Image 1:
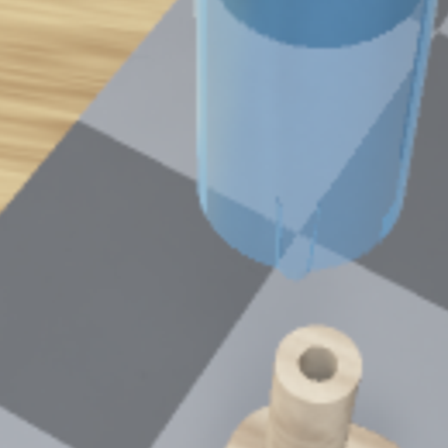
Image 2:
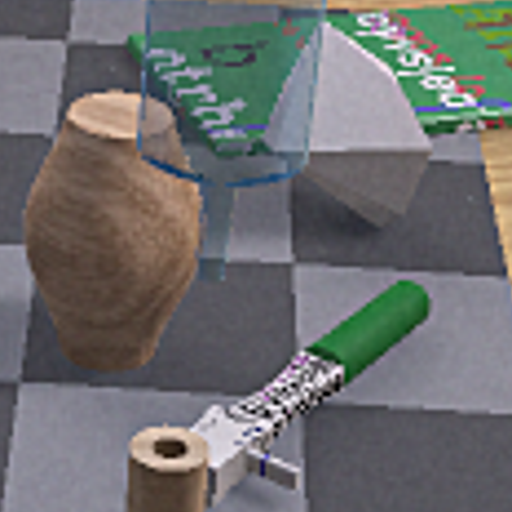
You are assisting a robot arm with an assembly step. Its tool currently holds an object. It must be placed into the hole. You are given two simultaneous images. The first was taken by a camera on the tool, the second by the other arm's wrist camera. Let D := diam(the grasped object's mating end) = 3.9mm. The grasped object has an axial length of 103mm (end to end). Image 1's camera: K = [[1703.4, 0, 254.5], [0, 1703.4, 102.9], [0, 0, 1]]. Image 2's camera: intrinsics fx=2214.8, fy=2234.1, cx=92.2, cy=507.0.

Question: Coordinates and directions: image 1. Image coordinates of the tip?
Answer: (294, 265)
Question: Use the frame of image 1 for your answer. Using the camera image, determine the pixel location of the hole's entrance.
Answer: (318, 363)
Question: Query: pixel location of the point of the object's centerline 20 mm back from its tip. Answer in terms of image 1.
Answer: (303, 148)
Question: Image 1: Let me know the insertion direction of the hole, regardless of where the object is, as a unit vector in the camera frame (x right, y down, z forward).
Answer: [-0.05, 0.60, 0.80]
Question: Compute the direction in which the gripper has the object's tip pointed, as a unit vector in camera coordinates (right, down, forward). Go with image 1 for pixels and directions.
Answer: [-0.02, 0.58, 0.81]
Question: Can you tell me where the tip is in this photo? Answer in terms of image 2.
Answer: (209, 276)
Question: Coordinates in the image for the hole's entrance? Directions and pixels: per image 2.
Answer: (169, 448)
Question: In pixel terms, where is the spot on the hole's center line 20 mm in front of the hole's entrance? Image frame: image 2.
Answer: (182, 294)
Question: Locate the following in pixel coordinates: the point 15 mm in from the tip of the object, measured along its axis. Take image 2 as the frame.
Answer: (222, 149)
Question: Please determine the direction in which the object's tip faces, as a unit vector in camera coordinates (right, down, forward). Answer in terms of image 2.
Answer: [-0.06, 0.84, 0.54]
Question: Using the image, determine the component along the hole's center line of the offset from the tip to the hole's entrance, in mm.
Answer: 21
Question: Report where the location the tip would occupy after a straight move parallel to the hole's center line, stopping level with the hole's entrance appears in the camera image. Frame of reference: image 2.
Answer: (195, 436)
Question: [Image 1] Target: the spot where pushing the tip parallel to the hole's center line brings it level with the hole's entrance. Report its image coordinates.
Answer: (280, 370)
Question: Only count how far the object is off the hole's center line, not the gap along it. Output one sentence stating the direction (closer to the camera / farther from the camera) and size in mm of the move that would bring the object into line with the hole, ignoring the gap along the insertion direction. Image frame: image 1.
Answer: Move it 1 mm farther from the camera.
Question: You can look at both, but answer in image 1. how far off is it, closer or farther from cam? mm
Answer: closer, 1 mm
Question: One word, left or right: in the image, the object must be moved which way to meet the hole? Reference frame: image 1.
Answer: right
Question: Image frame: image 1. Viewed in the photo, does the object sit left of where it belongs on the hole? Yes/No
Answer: Yes
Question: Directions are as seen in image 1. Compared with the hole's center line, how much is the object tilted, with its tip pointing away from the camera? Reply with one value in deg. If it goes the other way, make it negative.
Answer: +2
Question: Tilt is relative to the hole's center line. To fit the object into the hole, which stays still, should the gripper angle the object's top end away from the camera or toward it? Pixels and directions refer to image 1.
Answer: Angle the top end 2 degrees away from the camera.
